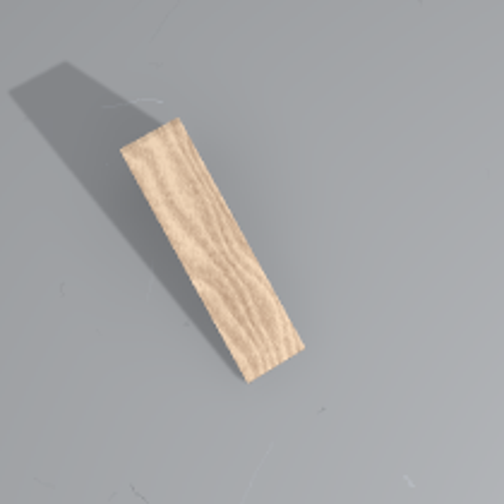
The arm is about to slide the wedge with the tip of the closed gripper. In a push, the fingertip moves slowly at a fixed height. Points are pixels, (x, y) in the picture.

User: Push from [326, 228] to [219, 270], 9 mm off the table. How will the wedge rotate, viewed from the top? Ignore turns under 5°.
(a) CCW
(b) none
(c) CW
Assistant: c
